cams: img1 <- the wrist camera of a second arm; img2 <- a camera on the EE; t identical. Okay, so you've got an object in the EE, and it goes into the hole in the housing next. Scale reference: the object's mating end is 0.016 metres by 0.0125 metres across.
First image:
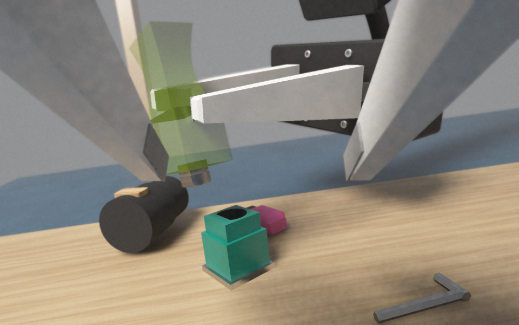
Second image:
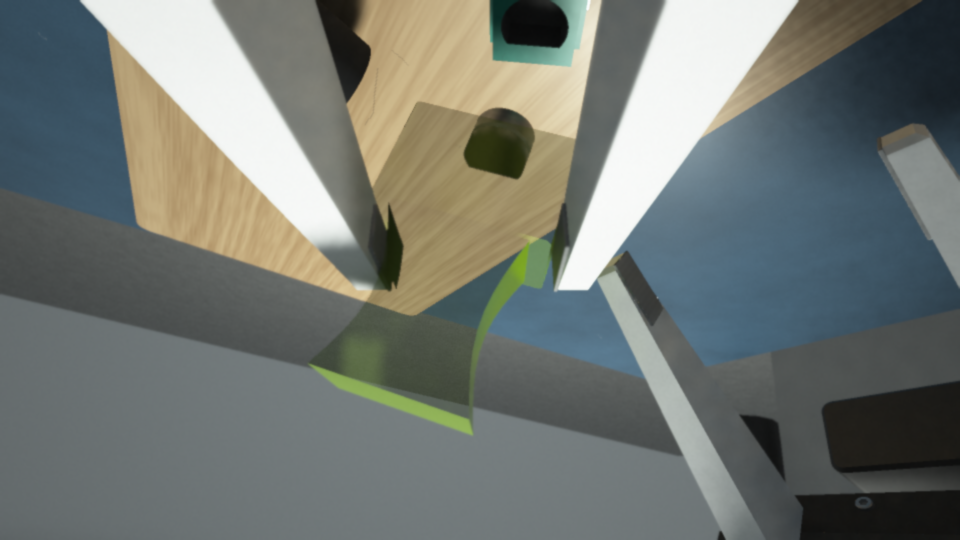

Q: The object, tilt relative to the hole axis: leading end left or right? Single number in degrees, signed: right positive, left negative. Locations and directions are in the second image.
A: 10

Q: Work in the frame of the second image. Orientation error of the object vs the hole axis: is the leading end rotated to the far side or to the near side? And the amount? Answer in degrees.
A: Near side, 1°

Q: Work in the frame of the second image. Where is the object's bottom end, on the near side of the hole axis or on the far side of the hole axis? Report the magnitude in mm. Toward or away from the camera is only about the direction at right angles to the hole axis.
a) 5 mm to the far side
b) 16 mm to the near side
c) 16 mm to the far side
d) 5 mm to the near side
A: c

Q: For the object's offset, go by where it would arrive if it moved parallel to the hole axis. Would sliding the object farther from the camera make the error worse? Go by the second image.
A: Yes

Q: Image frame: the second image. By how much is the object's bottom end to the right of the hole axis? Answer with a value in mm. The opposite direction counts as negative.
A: -3

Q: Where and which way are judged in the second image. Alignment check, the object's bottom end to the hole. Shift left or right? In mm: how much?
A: Right, 3 mm
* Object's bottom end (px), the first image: (196, 184)
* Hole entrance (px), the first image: (231, 214)
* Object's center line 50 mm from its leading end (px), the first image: (171, 86)
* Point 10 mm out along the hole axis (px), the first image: (228, 196)
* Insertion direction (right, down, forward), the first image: [0.11, 0.97, 0.21]
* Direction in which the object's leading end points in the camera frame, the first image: [0.23, 0.97, 0.07]
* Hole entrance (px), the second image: (534, 28)
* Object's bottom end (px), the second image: (506, 129)
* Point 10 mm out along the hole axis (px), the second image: (530, 56)
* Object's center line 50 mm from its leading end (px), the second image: (439, 295)
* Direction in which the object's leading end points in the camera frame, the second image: [0.32, -0.85, 0.41]
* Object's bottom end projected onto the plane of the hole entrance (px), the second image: (515, 76)
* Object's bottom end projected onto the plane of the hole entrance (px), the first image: (201, 221)
